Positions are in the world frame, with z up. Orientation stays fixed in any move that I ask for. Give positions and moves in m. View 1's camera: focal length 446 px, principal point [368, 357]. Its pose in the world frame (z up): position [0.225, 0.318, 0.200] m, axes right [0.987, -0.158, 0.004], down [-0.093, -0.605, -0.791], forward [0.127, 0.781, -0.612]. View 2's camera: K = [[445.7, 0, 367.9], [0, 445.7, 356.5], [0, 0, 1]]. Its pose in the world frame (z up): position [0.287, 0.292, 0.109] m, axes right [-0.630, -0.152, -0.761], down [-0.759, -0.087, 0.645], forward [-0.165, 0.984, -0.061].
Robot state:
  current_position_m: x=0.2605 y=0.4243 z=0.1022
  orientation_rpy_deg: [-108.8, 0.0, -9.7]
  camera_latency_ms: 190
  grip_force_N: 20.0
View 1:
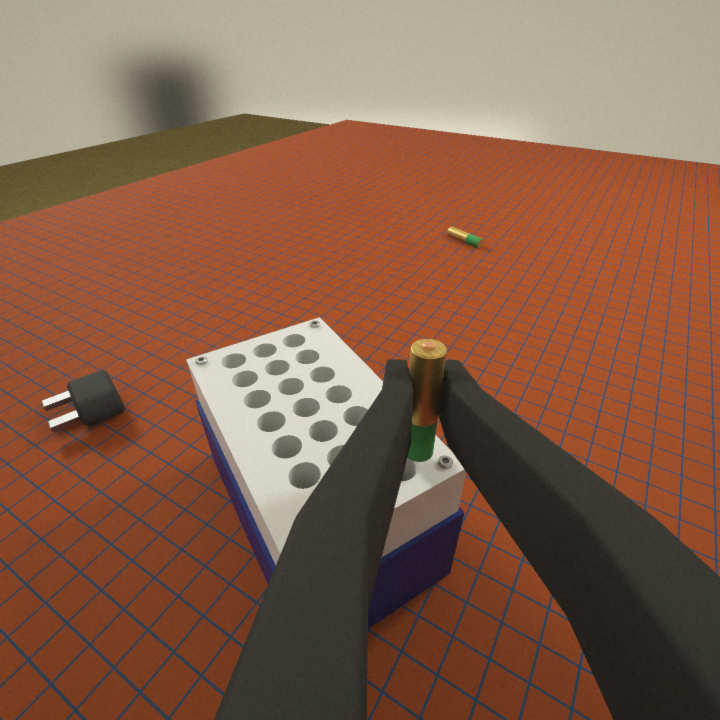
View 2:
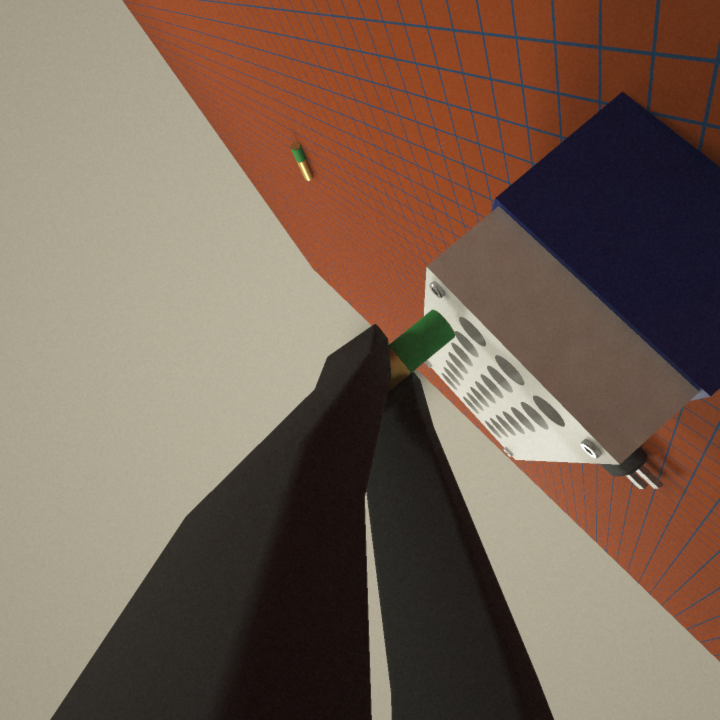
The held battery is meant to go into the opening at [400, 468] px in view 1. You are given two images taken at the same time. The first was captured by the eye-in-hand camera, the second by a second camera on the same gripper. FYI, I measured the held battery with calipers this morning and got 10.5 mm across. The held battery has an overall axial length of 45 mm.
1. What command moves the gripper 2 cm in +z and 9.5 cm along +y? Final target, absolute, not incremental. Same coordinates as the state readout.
x=0.2605 y=0.5193 z=0.1222
